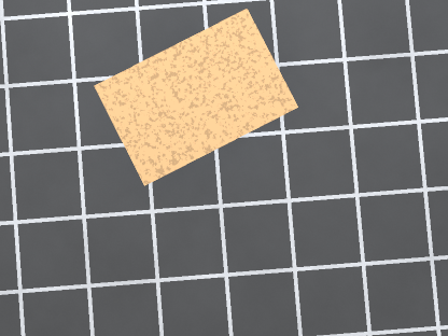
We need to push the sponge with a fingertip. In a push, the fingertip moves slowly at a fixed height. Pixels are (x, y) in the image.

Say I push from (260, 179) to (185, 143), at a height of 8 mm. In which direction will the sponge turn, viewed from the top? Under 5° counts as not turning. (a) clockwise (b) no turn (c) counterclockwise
a
